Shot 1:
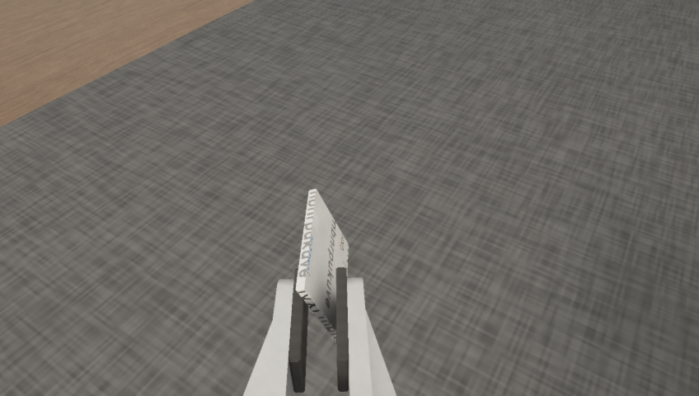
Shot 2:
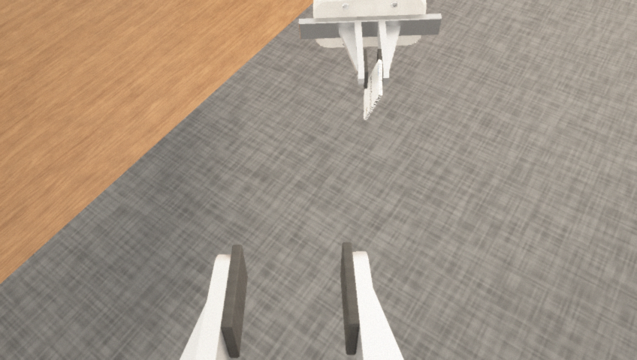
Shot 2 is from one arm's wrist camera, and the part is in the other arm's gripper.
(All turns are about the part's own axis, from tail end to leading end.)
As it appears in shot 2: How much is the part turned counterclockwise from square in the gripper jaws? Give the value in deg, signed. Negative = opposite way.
-21

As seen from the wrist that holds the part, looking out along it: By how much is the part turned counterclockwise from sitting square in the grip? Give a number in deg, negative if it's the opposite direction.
21

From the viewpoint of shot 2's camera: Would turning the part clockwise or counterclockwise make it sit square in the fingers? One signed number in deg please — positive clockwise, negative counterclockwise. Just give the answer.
-21

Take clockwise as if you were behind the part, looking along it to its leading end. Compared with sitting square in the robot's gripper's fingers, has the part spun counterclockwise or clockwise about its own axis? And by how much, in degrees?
Counterclockwise, 21°
